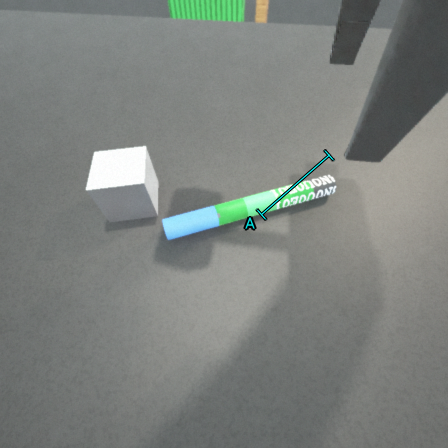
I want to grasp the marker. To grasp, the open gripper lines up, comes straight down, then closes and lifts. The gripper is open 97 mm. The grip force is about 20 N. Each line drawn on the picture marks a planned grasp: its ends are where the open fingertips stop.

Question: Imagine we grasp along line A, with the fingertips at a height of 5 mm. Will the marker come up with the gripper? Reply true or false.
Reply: false
